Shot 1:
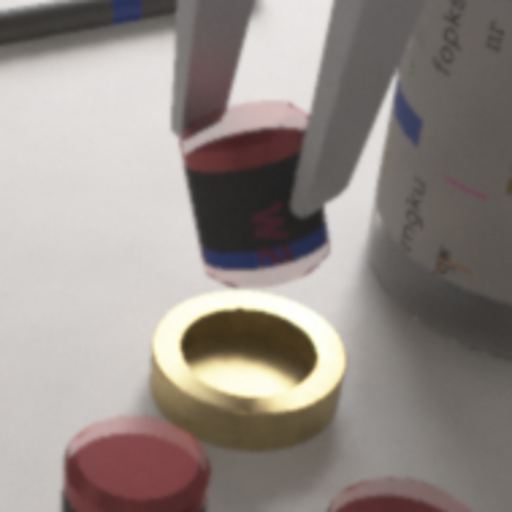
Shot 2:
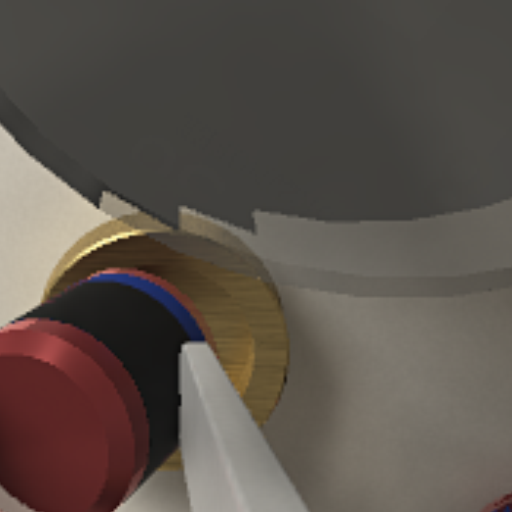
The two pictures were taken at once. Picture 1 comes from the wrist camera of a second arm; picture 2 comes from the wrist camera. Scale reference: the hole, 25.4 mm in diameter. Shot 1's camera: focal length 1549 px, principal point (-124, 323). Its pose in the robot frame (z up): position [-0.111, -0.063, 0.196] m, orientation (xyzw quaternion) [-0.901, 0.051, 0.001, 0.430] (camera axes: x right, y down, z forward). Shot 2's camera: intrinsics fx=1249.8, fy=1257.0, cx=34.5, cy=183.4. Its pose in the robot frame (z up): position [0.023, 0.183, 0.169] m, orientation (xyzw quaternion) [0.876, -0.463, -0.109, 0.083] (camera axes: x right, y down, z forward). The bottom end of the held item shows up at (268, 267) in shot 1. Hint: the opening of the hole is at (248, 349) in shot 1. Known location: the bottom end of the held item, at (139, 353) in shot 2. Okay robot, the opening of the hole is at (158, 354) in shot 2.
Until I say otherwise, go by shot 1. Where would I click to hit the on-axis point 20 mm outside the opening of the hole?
(260, 262)
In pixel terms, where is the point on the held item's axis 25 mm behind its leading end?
(244, 137)
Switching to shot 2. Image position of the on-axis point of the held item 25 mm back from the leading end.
(43, 427)
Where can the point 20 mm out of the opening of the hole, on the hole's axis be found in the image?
(155, 417)
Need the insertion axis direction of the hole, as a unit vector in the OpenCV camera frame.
[0.11, -0.25, 0.96]
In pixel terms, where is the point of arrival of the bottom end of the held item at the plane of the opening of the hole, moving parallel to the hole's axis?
(142, 312)
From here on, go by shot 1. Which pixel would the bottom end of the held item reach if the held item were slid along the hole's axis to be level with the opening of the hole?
(259, 330)
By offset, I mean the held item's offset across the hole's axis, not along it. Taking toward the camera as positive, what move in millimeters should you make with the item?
6.1 mm
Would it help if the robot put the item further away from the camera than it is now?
No
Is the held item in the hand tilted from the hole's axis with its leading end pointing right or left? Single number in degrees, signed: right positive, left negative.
16.8
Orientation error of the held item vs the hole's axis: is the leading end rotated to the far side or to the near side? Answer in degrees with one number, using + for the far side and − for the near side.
-14.2
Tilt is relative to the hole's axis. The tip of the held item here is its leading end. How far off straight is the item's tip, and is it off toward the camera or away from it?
14.2°, toward the camera
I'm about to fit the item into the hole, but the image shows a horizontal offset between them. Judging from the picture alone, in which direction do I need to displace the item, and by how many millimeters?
Left, 1.5 mm.
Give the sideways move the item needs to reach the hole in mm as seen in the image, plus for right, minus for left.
-1.5 mm
